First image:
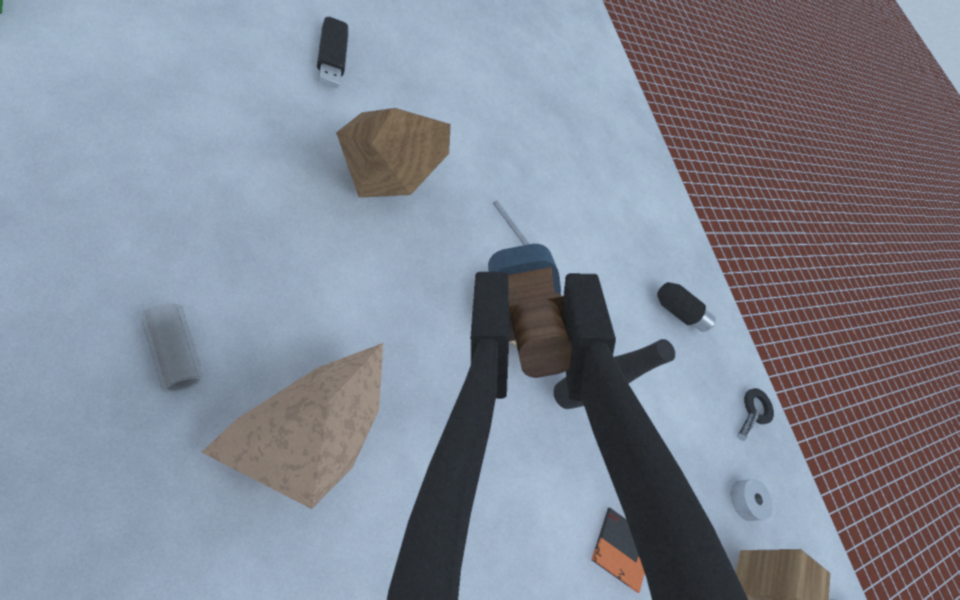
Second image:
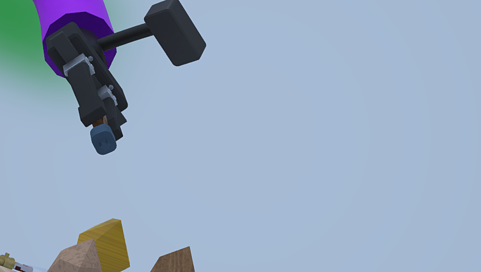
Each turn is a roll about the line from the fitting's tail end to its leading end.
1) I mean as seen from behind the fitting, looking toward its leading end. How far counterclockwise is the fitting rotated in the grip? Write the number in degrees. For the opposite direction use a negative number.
+10
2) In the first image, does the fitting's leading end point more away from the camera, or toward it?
Away
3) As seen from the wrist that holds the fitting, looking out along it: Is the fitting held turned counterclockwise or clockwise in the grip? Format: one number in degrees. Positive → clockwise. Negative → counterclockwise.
-10
